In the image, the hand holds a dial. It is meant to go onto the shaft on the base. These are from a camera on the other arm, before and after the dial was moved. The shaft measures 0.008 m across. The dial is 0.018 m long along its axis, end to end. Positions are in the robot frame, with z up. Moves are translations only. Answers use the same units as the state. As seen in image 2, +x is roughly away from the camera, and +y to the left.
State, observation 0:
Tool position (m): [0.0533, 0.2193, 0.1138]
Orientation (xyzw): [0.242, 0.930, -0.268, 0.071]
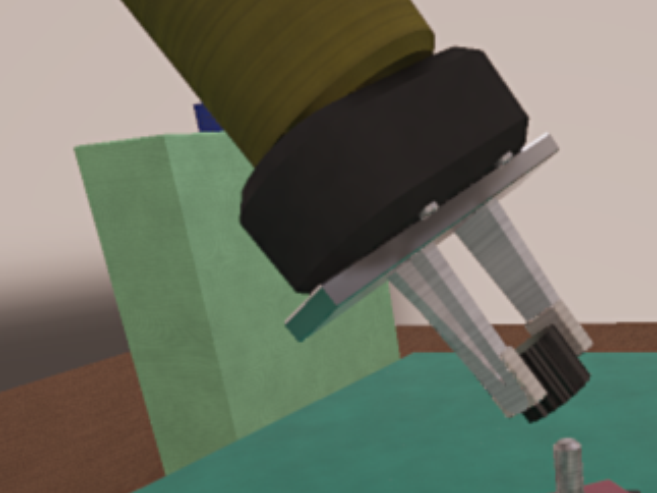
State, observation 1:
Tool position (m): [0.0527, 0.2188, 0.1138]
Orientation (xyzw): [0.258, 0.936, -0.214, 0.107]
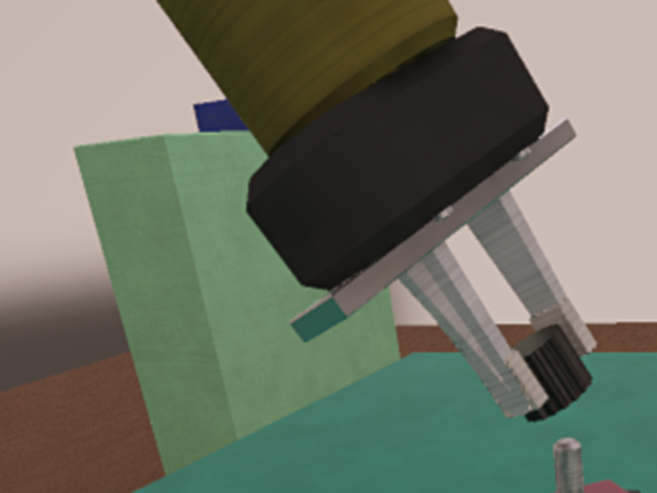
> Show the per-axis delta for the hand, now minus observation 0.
[-0.0006, -0.0005, 0.0000]
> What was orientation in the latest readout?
[0.258, 0.936, -0.214, 0.107]
